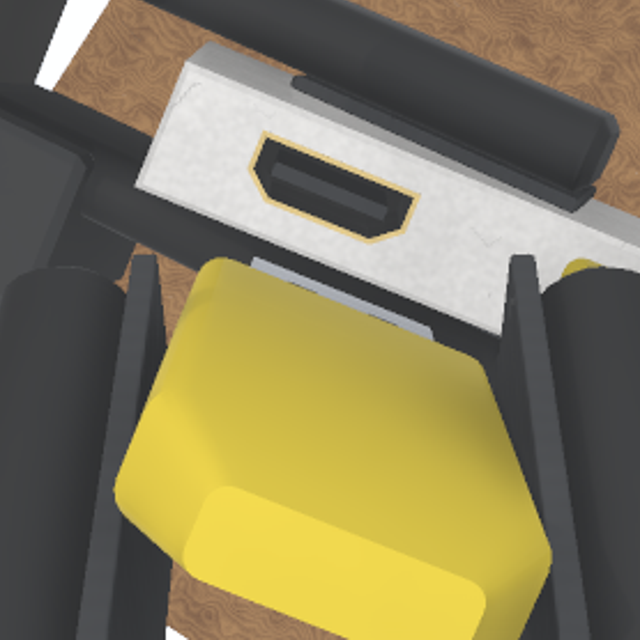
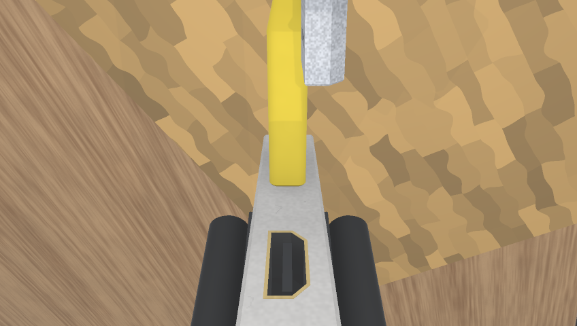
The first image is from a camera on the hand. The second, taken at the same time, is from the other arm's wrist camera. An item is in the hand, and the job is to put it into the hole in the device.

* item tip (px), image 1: (330, 318)
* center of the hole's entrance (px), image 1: (329, 192)
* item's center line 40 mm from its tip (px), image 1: (334, 541)
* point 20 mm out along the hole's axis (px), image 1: (328, 238)
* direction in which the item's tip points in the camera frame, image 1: [-0.01, -0.10, 1.00]
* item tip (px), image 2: (321, 72)
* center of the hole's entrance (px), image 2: (287, 260)
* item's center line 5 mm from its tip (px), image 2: (321, 30)
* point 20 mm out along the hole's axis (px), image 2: (287, 130)
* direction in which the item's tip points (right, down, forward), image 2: [0.01, 0.91, 0.41]
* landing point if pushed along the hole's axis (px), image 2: (315, 252)
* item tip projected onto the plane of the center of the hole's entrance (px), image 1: (331, 241)

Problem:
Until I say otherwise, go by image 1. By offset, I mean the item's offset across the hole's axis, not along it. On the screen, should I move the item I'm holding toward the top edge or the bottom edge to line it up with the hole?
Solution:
top

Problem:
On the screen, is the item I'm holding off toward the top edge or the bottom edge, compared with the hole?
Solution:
bottom
